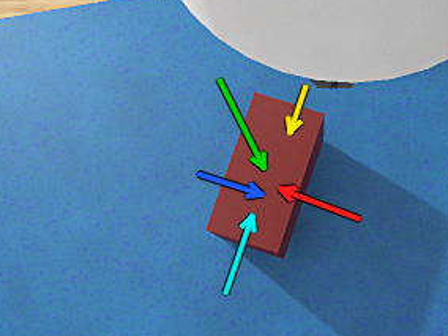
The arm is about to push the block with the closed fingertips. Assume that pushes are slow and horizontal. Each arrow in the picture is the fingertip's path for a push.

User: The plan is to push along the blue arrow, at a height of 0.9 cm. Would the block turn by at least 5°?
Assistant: Yes.
